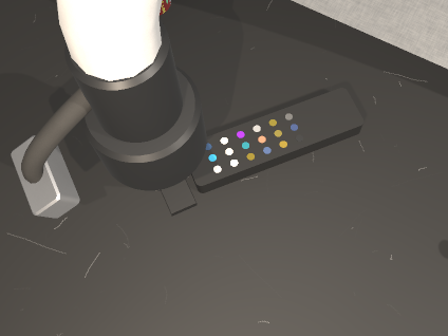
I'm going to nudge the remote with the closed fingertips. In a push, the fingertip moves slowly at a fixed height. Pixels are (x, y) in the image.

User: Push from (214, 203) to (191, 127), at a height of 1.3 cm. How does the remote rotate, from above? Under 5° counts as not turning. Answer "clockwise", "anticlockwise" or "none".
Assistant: clockwise
